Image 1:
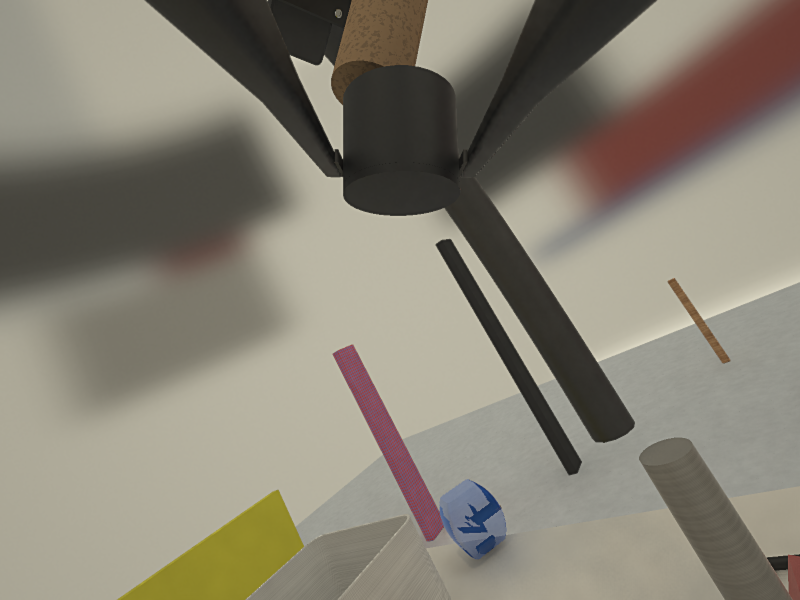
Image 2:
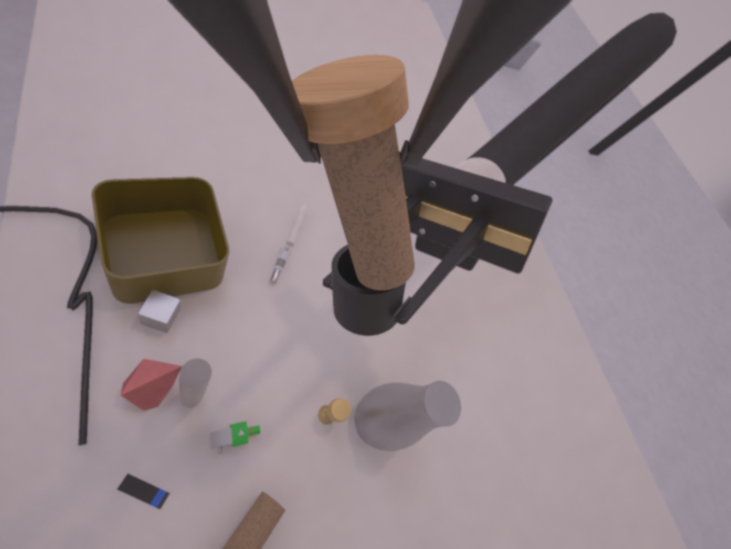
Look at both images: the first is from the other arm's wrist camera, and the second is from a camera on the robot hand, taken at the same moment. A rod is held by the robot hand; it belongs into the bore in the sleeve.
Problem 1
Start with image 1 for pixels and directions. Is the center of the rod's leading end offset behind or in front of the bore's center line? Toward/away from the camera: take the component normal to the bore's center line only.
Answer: Behind

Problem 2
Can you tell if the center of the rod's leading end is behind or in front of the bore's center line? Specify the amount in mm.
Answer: 3.4 mm behind

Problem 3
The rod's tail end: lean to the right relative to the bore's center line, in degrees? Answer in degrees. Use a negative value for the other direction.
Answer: +11

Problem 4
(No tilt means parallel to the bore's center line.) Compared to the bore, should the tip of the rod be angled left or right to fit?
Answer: Right.

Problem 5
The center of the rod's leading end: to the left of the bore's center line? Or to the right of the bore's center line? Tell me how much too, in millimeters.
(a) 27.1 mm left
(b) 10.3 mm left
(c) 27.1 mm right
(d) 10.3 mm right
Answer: b

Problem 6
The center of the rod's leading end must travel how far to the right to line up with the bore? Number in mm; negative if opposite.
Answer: +10.3

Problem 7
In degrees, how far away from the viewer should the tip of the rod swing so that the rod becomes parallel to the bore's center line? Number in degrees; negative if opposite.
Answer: +6
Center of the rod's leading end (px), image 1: [369, 92]
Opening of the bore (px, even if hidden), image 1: [399, 104]
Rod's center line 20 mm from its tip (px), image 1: [379, 48]
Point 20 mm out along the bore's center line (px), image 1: [398, 52]
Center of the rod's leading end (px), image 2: [385, 267]
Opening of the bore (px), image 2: [369, 265]
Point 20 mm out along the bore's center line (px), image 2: [371, 234]
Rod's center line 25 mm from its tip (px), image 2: [376, 227]
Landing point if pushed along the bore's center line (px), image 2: [384, 277]
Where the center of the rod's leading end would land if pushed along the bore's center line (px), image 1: [370, 110]
